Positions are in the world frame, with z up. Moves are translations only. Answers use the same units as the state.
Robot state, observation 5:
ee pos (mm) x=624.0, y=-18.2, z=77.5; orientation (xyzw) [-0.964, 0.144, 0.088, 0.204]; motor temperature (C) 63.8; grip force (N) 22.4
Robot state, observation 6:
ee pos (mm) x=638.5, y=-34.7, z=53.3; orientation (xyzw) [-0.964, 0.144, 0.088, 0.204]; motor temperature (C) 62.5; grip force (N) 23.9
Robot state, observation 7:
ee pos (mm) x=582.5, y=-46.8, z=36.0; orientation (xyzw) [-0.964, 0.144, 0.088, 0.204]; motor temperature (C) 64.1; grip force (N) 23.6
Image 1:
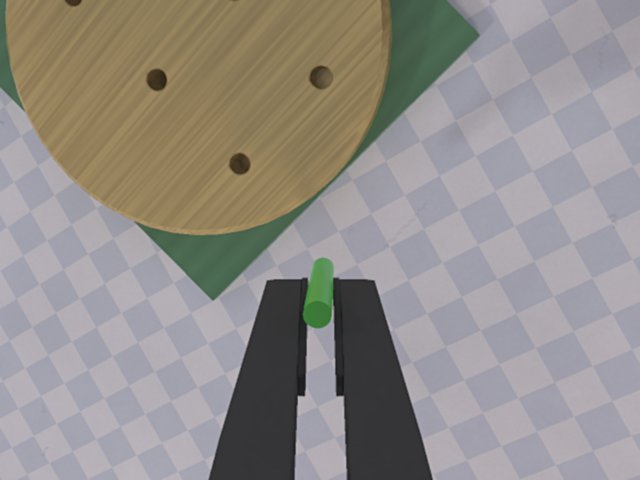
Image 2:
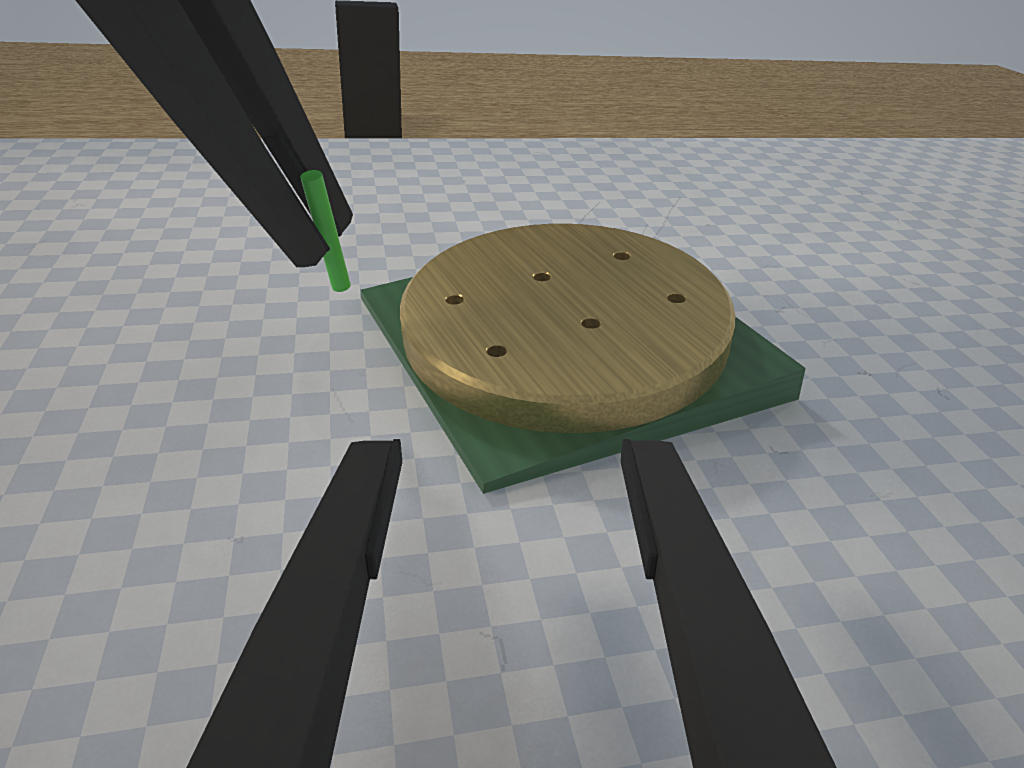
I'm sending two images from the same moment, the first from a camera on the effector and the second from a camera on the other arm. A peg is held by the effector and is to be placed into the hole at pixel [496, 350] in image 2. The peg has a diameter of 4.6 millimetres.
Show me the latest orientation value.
[-0.964, 0.144, 0.088, 0.204]
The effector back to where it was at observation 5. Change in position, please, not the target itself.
x=41.5, y=28.6, z=41.5
